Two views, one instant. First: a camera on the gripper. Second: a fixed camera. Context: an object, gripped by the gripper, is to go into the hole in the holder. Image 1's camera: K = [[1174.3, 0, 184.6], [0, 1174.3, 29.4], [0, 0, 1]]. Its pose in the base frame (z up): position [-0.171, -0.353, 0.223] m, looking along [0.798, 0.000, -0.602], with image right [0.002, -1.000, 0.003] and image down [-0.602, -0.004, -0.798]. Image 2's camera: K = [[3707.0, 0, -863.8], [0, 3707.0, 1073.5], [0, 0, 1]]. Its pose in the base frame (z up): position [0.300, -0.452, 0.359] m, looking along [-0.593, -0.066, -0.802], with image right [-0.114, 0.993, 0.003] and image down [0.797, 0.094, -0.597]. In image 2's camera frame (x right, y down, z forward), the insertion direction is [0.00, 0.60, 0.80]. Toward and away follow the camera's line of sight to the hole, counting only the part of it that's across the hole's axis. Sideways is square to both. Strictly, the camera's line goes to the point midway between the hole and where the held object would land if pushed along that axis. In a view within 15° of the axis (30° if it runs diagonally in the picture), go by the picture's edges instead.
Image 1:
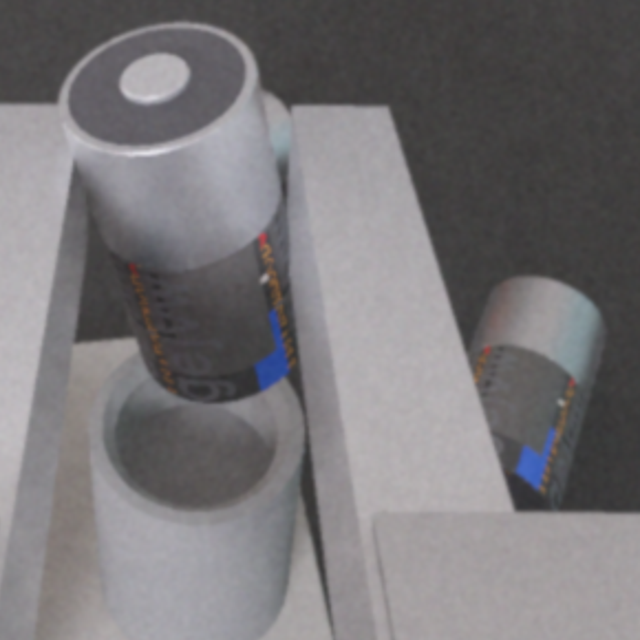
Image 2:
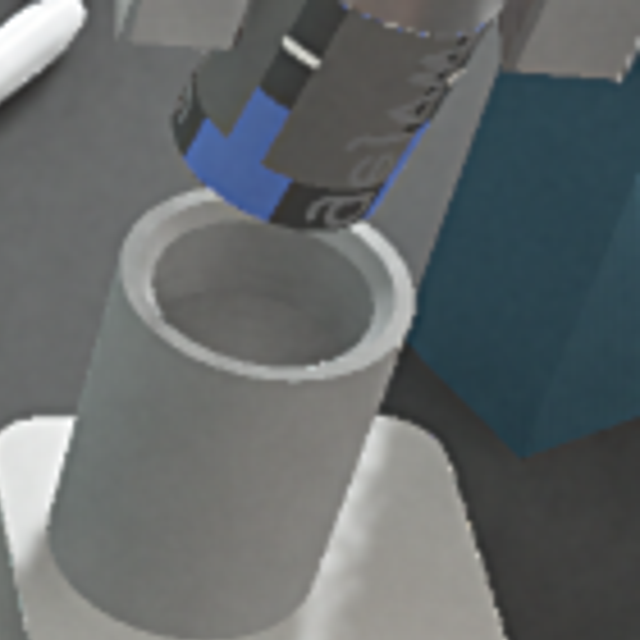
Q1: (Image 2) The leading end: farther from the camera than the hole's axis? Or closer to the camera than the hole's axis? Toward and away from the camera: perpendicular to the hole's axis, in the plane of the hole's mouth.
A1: closer

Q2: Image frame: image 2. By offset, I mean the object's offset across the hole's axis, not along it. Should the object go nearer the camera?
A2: No
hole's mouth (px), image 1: (196, 424)
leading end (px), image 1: (223, 332)
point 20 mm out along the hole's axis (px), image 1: (197, 345)
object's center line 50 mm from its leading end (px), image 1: (156, 82)
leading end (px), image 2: (276, 154)
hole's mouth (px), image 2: (266, 280)
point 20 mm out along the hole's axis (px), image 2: (309, 148)
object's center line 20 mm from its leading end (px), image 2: (356, 18)
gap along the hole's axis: 20 mm
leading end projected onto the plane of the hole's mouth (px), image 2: (234, 289)
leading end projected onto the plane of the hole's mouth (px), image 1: (221, 413)

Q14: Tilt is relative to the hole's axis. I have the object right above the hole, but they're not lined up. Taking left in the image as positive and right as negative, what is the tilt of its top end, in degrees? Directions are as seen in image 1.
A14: 11°

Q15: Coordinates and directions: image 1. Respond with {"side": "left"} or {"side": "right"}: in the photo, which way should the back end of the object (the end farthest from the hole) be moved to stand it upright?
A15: {"side": "right"}
